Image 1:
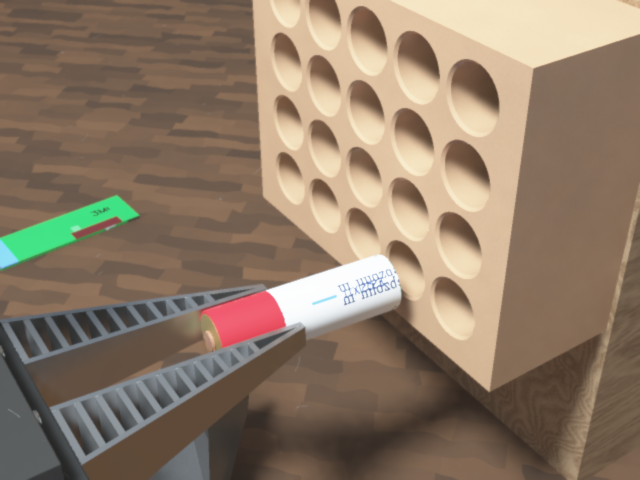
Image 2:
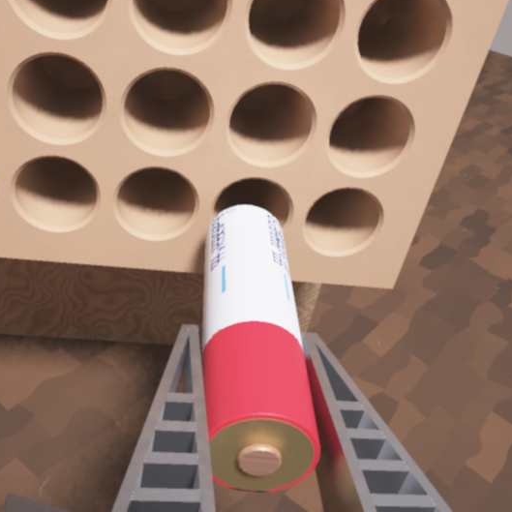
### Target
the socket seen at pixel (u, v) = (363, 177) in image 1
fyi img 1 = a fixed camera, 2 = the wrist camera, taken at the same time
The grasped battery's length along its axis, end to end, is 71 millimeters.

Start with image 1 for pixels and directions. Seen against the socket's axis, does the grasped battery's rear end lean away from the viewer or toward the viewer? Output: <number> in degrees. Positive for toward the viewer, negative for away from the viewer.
-3
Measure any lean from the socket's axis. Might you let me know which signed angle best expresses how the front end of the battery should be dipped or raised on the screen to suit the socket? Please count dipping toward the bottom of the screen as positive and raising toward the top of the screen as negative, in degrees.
-4°
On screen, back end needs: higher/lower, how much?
Lower, 4°
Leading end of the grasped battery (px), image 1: x=386, y=281
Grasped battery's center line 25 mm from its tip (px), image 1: x=327, y=301
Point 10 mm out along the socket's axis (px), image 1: x=341, y=185
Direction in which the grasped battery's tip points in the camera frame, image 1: [0.88, -0.27, 0.40]
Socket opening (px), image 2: x=167, y=113
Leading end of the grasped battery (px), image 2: x=244, y=237
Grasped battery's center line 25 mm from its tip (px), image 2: x=248, y=294
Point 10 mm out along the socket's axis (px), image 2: x=167, y=130
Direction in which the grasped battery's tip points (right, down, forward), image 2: [0.00, -0.52, 0.86]
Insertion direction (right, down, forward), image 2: [-0.07, -0.54, 0.84]
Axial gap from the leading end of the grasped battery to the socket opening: 6 mm
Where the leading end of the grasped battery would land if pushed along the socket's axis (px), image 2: x=241, y=225
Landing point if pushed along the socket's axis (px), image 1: x=400, y=275
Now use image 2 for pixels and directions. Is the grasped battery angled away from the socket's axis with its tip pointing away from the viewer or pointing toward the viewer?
Away
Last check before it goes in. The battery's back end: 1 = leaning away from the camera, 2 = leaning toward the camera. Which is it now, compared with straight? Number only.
2
